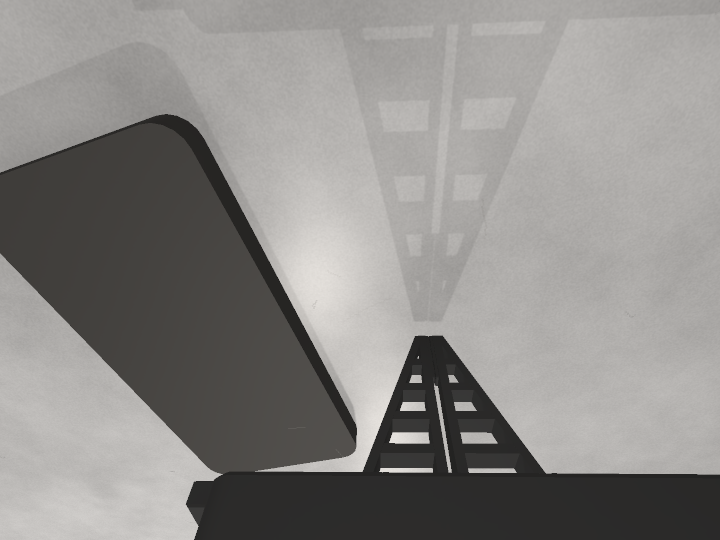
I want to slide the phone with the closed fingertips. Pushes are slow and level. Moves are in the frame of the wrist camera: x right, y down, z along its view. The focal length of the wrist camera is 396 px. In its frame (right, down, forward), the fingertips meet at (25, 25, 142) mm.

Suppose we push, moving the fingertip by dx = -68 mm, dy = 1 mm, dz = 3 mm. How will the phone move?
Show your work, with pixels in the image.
The push goes from (428, 340) to (240, 342).
In the image, it goes mostly left.
The center of mass is at (206, 346).
The push's line passes through the center of mass.
Pushing left, through the center of mass, slides it with almost no turn.
Answer: It slides along with almost no turn.
